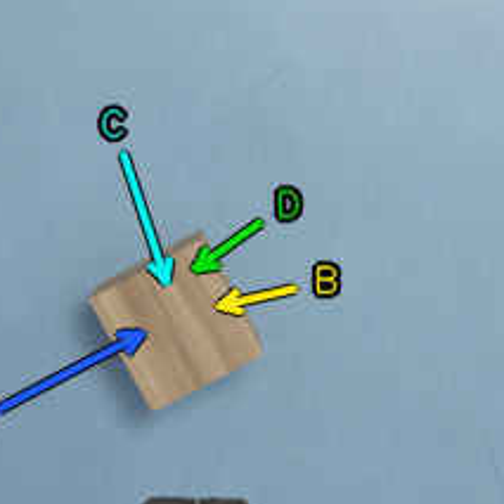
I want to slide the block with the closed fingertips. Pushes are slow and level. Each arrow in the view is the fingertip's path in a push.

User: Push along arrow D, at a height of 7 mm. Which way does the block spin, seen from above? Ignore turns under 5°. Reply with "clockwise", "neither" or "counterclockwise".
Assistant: counterclockwise
